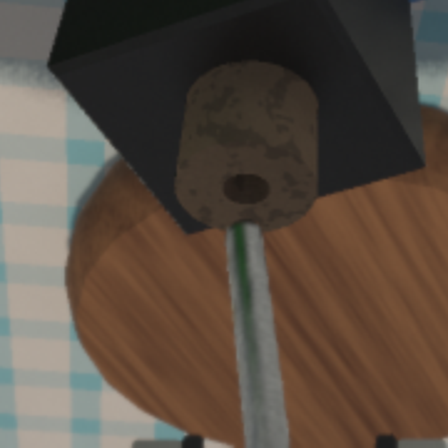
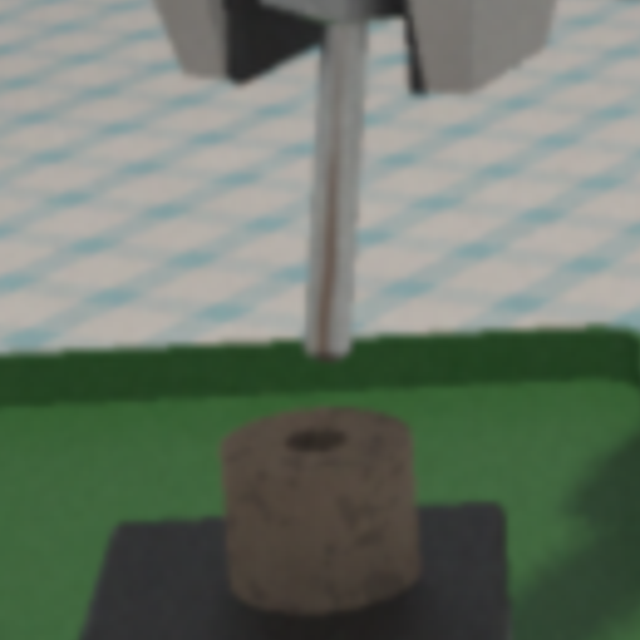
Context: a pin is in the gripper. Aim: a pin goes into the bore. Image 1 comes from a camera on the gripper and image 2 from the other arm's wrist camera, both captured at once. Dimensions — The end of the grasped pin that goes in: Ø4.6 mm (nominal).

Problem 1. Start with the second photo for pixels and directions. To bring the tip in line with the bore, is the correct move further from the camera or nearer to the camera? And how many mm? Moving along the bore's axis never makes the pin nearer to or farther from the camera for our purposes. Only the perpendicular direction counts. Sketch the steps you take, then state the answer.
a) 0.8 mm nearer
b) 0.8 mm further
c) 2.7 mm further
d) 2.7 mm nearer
The second photo: tip at [326, 359], bore at [316, 440]
The first photo: tip at [242, 222], bore at [246, 189]
Let g be the gap along the axis, d the offset away from the second photo's camera, and s the offset to the right in the second photo
s ≈ 1.5 mm
In the second photo it looks 7.8 mm out along the axis: 0.94 g + 0.35 d = 7.8
In the first photo it looks 3.9 mm out along the axis: 0.79 g - 0.51 d - 0.34 s = 3.9
Solving: g = 7.3 mm, d = 2.7 mm
Final answer: d
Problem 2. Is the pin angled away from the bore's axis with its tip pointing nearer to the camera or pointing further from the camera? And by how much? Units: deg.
7° further
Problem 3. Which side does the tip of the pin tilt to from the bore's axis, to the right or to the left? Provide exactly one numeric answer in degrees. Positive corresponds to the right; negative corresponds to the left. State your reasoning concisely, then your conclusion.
Tip at [326, 359]
30 mm back along its center line: [342, 73]
If it were straight, that would be at [305, 61]
The difference has a component of 36.0 px to the right
At about 10.55 px/mm, that's 36.0 / 10.55 = 3.4 mm
Its back end leans asin(3.4 / 30) = 7° that way, so its tip points to the left
Final answer: -7
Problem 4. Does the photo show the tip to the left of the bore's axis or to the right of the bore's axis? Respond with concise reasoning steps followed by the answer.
Tip at [326, 359], bore at [316, 440]
Gap along the axis ≈ 7.3 mm
Pushed straight in, it lands at [330, 430]
Its miss has a component of 15.6 px to the right
Scale that way ≈ 10.24 px/mm
Offset = 15.6 / 10.24 = 1.5 mm
Final answer: Right
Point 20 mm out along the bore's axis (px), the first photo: [235, 332]
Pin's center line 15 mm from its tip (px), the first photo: [255, 338]
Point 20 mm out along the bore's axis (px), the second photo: [302, 244]
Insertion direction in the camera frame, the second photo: [0.04, 0.97, 0.25]
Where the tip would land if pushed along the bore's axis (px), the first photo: [245, 174]
